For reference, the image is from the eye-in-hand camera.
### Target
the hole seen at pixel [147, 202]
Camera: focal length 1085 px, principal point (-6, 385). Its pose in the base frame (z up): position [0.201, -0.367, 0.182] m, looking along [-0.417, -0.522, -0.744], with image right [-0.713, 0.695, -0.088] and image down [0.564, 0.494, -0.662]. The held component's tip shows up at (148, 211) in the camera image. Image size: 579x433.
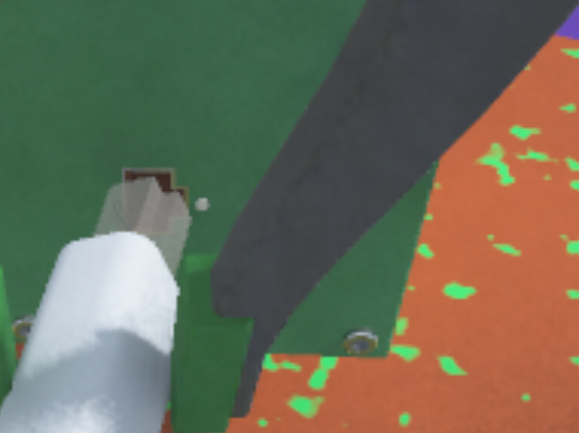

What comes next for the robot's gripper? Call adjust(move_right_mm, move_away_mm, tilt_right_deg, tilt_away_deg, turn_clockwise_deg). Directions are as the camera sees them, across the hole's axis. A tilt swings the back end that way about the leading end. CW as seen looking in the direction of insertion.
adjust(-0.3, 10.6, 9, -2, 24)
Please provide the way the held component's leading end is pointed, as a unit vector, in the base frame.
[-0.88, -0.48, 0.02]
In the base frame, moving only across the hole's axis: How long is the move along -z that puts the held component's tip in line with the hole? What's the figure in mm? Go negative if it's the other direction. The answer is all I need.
10.6
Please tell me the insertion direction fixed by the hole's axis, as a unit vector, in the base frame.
[-0.79, -0.61, 0.00]
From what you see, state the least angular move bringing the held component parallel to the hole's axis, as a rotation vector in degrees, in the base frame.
[1, -1, 9]
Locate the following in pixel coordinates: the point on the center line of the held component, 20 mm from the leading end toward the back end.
(117, 311)
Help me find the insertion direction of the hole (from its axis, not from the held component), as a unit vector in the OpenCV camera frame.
[0.14, -0.75, 0.65]
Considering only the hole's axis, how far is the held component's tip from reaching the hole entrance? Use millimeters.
15.0 mm
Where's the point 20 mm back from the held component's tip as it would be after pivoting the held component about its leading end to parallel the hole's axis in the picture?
(141, 311)
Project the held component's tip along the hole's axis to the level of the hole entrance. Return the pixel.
(154, 146)
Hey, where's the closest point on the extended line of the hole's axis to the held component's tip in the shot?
(142, 267)
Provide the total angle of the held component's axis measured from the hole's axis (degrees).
9°
